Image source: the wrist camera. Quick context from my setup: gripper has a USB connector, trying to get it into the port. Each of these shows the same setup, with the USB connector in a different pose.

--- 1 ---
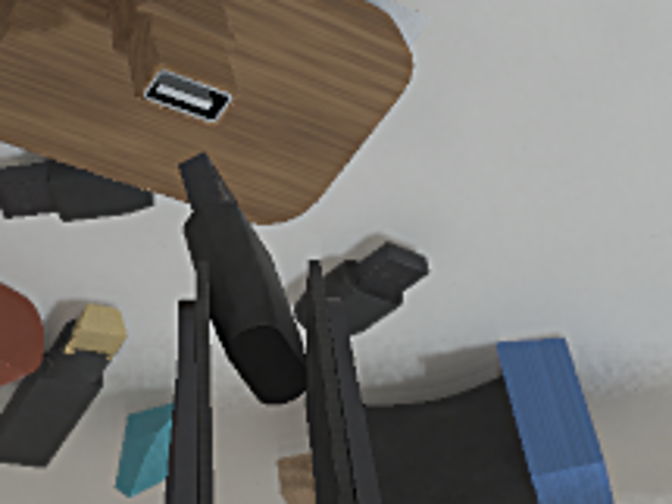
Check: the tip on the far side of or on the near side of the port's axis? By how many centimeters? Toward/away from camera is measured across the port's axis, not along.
0.33 cm to the far side

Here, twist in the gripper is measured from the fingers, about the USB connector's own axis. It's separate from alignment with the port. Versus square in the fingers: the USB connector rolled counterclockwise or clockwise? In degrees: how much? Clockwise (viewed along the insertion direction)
24° counterclockwise
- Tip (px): [207, 182]
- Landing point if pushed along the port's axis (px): [189, 112]
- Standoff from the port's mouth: 1.50 cm

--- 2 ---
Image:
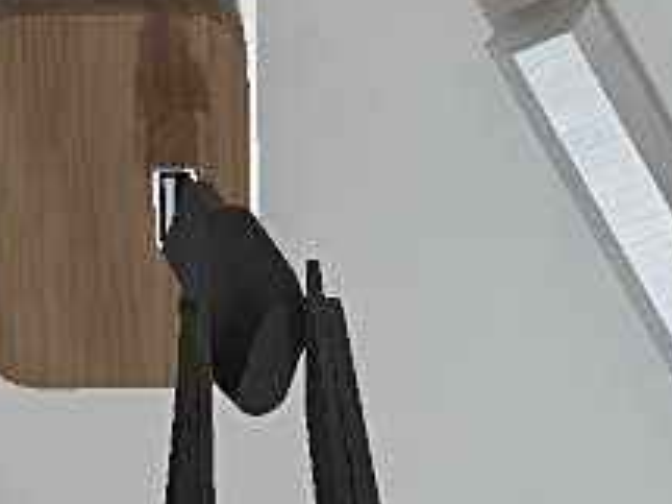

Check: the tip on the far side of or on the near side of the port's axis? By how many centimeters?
0.47 cm to the near side

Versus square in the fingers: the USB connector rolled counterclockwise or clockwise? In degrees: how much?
20° clockwise

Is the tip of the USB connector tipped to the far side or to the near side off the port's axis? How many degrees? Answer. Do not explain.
1° to the near side
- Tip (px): [185, 215]
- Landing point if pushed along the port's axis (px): [185, 181]
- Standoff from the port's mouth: 0.91 cm

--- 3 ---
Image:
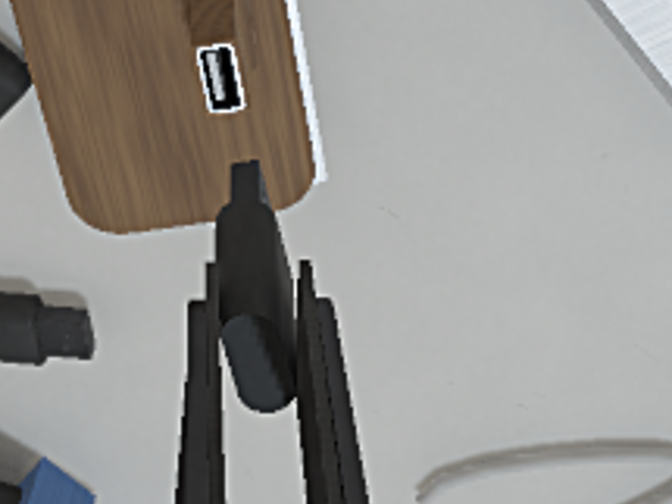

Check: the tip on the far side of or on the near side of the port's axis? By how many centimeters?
0.12 cm to the far side

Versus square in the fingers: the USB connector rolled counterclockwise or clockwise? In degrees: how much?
13° counterclockwise

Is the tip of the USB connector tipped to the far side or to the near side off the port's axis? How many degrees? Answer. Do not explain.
3° to the far side
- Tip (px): [252, 193]
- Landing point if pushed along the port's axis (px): [243, 83]
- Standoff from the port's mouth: 2.61 cm

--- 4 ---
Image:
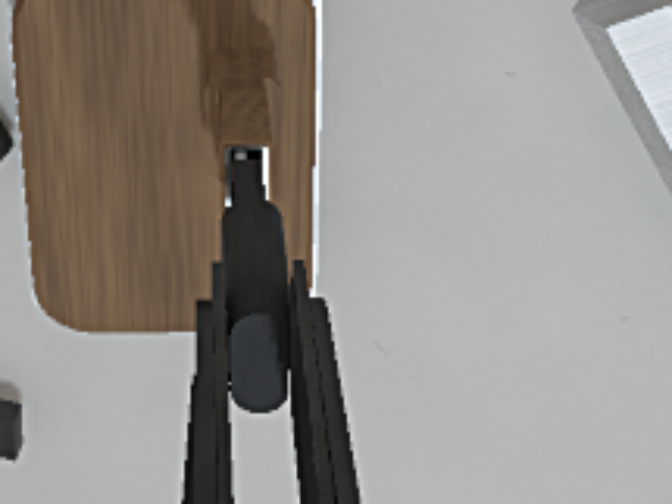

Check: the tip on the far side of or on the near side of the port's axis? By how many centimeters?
0.00 cm

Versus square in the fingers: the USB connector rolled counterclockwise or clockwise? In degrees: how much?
0°

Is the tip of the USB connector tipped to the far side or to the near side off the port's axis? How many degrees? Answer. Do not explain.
0°
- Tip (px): [247, 192]
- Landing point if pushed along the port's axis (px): [246, 183]
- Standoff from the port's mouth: 0.19 cm

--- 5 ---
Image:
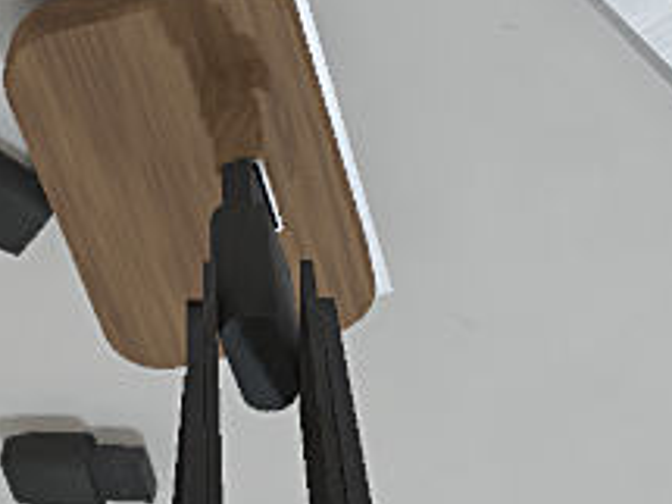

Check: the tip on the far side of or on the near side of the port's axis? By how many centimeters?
0.16 cm to the near side

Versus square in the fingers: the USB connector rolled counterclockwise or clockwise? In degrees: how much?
16° counterclockwise

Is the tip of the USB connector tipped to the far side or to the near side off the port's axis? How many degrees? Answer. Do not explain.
0°
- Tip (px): [246, 191]
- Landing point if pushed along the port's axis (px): [246, 190]
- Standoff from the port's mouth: 0.02 cm

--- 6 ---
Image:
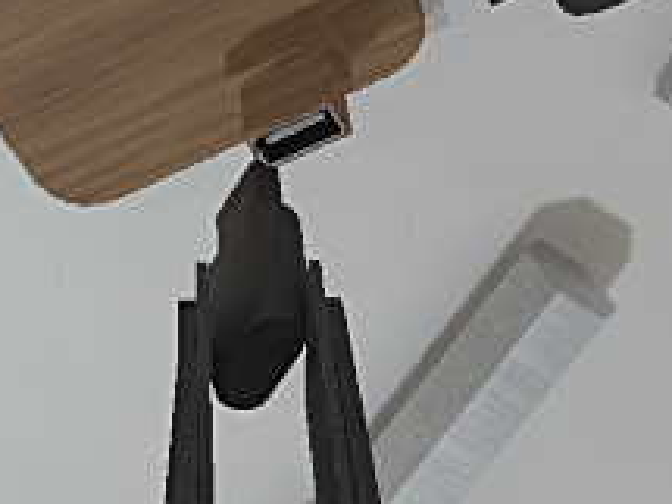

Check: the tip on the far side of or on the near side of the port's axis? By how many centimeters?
0.43 cm to the far side

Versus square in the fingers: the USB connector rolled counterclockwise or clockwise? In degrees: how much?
28° clockwise

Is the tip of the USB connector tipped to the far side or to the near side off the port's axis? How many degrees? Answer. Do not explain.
0°
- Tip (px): [247, 192]
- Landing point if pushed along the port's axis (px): [245, 164]
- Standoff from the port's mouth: 0.64 cm

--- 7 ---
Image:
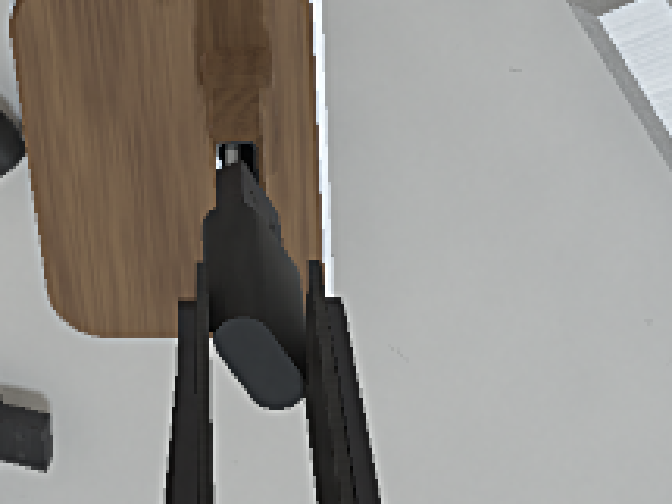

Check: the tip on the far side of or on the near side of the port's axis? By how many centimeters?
0.07 cm to the far side

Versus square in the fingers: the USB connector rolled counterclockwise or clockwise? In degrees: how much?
29° counterclockwise

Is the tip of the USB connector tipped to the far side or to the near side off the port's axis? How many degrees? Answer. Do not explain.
1° to the near side
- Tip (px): [247, 192]
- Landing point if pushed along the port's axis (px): [247, 184]
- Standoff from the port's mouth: 0.19 cm
